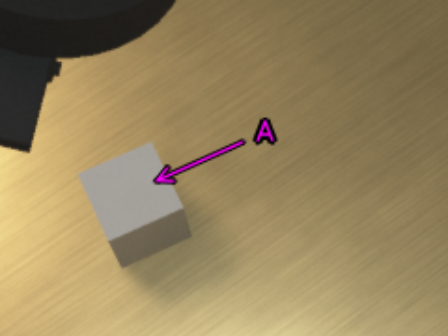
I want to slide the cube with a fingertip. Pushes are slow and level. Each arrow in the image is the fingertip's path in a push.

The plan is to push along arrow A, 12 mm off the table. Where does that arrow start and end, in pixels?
From (242, 142) to (157, 180)

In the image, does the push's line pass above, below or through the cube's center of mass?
Above it

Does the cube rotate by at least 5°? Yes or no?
Yes
